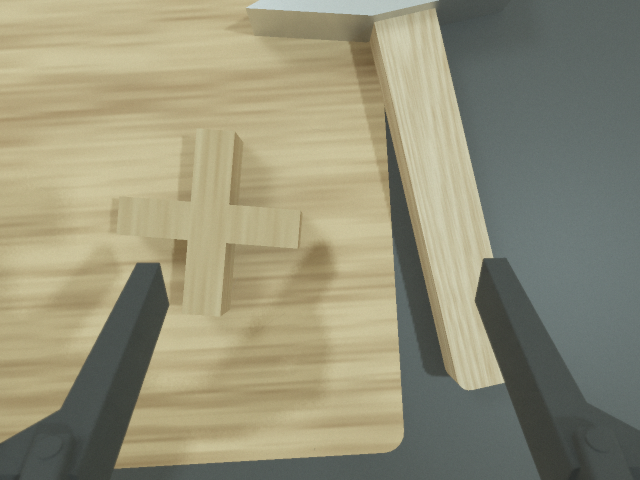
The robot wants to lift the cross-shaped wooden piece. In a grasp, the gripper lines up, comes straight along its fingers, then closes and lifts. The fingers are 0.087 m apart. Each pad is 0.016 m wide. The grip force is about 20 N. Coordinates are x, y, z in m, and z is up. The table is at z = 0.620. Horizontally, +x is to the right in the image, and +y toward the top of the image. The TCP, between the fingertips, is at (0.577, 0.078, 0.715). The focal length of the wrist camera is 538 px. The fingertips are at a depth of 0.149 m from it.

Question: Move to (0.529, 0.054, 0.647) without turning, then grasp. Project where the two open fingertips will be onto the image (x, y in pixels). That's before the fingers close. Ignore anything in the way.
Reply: (95, 333) and (310, 330)

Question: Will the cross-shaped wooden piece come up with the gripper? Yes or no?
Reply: No

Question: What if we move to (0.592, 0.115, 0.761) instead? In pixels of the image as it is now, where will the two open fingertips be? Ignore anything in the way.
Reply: (174, 112) and (626, 105)

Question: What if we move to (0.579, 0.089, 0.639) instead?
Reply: (221, 246) and (429, 244)

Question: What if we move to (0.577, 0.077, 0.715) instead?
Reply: (164, 290) and (478, 286)

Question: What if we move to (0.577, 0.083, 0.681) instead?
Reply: (194, 262) and (448, 259)

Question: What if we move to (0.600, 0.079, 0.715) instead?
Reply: (245, 283) and (559, 279)
